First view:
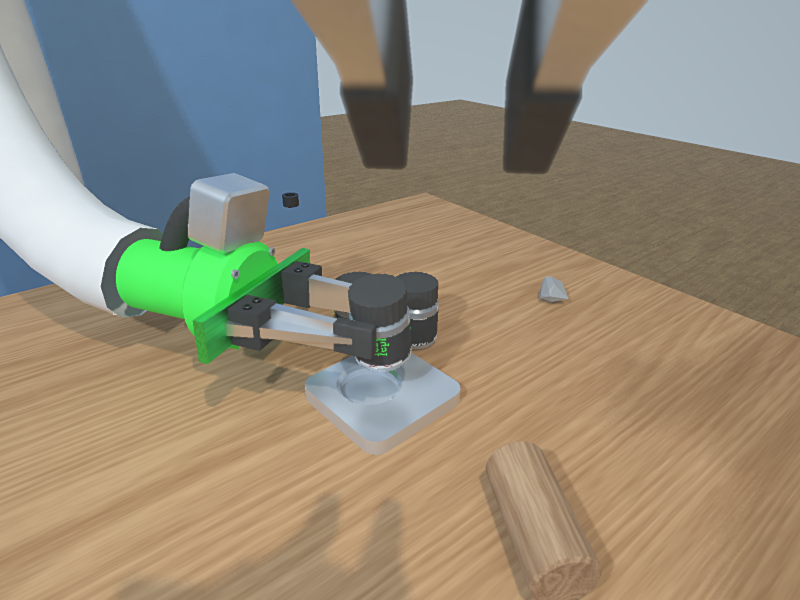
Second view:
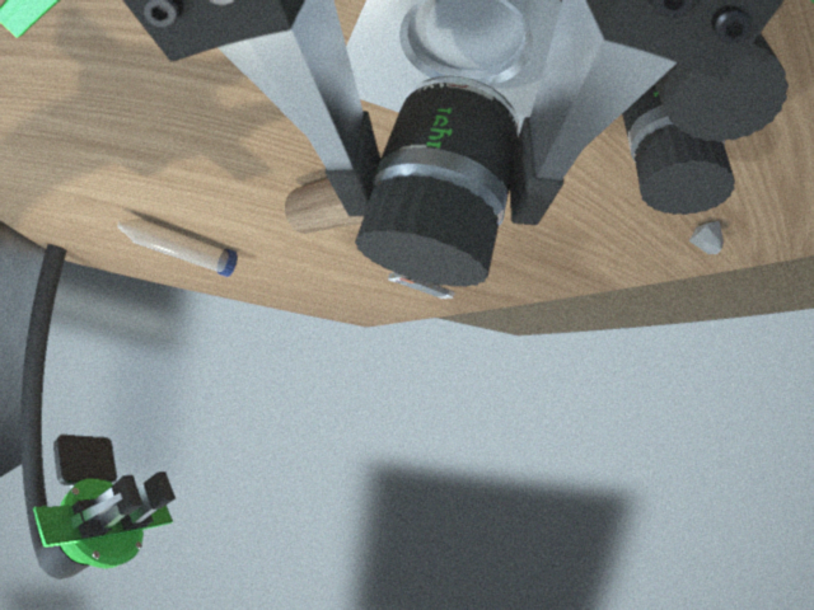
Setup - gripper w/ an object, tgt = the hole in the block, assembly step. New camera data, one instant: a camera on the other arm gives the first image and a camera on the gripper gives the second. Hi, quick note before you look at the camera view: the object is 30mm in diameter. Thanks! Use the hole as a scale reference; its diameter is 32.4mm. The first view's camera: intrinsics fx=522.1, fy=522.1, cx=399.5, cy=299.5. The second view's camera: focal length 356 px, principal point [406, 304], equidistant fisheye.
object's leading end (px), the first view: [383, 354]
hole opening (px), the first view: [369, 382]
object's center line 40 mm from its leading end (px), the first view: [377, 293]
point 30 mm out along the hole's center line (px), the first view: [368, 337]
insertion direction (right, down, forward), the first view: [-0.01, 0.87, 0.49]
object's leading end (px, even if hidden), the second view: [461, 114]
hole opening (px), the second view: [465, 42]
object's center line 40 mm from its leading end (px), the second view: [423, 252]
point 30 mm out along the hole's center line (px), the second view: [460, 118]
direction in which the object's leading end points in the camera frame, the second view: [0.27, -0.94, 0.19]
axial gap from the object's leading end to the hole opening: 21.1 mm
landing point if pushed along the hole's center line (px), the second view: [465, 64]
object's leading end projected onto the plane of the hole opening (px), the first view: [383, 386]

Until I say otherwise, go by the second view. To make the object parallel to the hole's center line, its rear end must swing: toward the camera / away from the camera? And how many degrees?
away, 1°

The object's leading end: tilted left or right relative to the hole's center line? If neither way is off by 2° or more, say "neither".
right

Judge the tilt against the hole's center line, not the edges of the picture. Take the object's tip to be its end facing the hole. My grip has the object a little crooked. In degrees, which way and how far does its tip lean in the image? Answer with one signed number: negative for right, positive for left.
-8°

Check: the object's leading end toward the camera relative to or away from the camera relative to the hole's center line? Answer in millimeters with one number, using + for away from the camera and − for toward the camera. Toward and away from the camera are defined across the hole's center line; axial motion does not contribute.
8.4

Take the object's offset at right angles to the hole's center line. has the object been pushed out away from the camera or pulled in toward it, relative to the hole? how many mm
pushed out away from the camera, 8.4 mm

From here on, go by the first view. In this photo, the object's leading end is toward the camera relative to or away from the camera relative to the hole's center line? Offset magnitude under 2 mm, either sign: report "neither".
toward

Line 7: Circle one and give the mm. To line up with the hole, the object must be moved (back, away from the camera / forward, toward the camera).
Back, away from the camera, 3.0 mm
